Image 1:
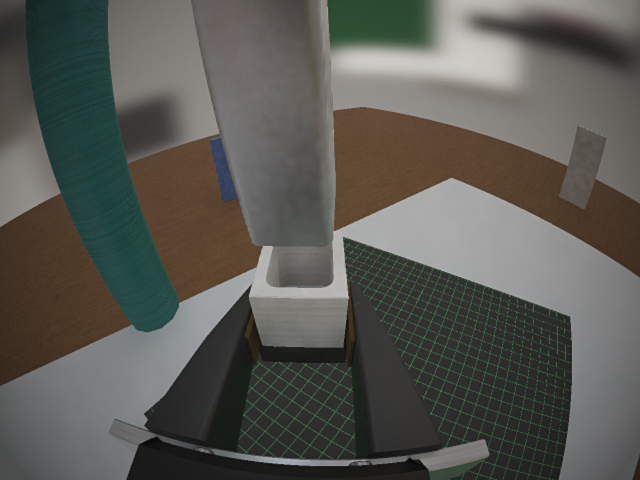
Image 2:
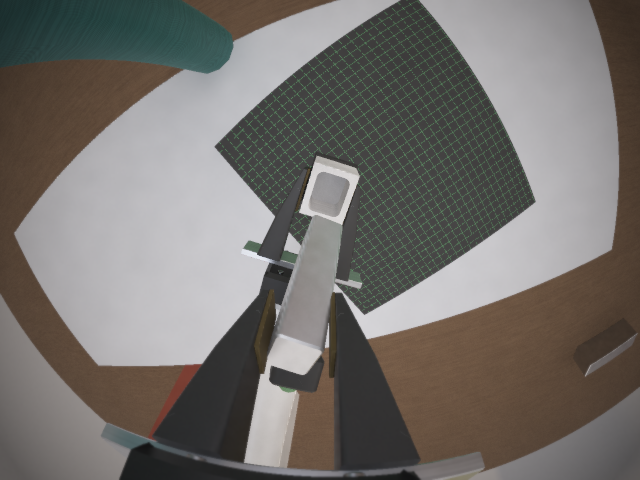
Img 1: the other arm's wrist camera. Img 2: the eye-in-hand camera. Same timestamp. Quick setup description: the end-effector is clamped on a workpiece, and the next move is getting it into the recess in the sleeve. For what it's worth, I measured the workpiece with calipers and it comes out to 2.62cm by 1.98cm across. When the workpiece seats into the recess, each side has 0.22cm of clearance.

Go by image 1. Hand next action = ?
Tilt the workpiece's back end 4° right and 10° away from the camera, pivoting on its leading end. Turn it 4° counterclockwise, as seen from its back end. Move the workpiece 18 mm away from the camera. Then push it straight in.

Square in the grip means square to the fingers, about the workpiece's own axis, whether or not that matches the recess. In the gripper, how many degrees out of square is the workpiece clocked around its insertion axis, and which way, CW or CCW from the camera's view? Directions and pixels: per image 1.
19° CW

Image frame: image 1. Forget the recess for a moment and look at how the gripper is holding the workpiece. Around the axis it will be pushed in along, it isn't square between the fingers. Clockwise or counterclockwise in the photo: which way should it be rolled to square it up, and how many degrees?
counterclockwise, 19 degrees

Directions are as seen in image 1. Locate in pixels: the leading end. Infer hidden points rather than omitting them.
(297, 212)

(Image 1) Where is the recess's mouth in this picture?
(301, 259)

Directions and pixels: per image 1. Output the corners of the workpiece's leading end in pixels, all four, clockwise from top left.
(273, 186), (332, 185), (329, 246), (254, 245)

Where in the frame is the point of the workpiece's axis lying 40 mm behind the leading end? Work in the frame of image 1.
(276, 55)

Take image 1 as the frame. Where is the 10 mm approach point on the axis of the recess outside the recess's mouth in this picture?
(300, 237)

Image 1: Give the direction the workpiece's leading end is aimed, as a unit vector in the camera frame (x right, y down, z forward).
[0.06, 0.70, 0.72]

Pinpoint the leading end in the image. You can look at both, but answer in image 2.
(321, 234)

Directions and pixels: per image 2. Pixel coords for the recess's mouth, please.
(328, 194)

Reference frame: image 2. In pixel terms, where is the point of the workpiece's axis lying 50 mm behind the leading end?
(308, 290)

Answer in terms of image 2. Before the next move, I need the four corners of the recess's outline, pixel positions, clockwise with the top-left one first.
(318, 170), (351, 180), (338, 218), (306, 209)

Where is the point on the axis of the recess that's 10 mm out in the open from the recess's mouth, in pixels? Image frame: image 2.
(328, 199)

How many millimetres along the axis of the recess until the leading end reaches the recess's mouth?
31 mm

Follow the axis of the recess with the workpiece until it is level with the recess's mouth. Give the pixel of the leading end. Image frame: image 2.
(323, 217)

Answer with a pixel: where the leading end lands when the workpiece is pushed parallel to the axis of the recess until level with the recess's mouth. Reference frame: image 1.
(302, 293)
